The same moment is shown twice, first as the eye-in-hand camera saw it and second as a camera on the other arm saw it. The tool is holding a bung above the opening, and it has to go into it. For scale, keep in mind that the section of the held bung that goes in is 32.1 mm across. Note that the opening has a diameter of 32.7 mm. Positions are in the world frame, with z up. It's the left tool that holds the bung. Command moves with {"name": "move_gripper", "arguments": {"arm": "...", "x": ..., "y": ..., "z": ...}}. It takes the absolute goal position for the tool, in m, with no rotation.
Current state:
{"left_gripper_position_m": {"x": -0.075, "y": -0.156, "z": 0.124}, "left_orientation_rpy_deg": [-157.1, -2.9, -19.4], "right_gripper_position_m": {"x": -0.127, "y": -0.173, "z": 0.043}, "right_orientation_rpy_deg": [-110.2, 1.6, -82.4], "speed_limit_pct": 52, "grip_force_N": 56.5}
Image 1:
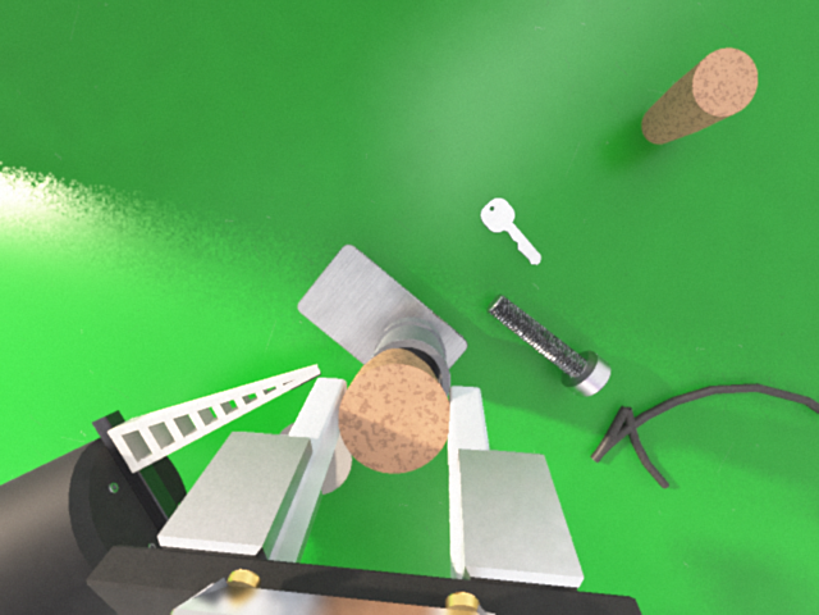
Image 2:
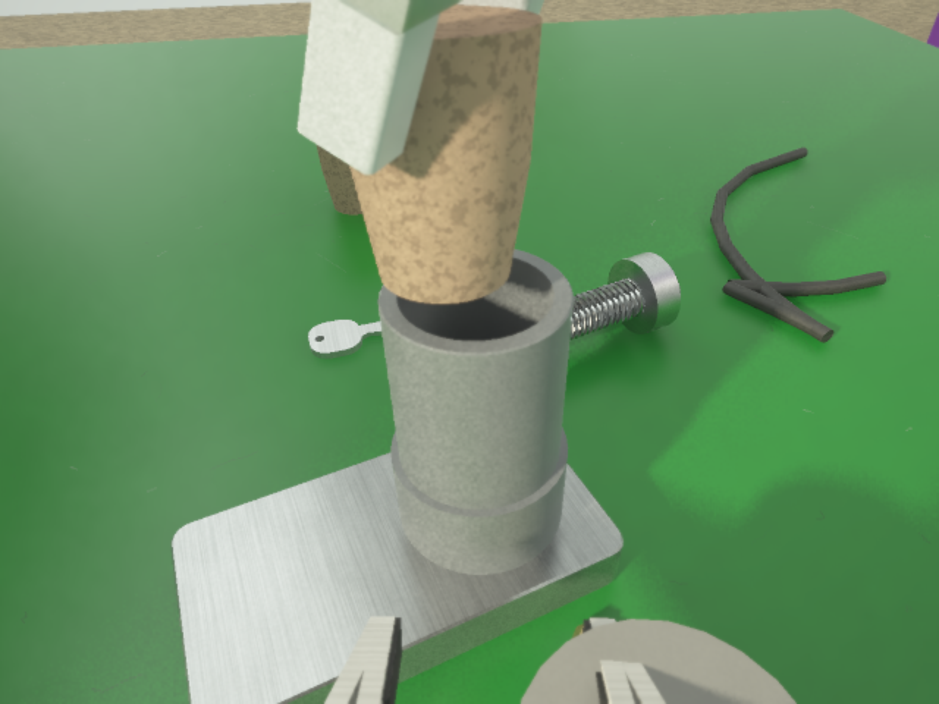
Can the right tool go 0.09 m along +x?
{"name": "move_gripper", "arguments": {"arm": "right", "x": -0.037, "y": -0.173, "z": 0.043}}
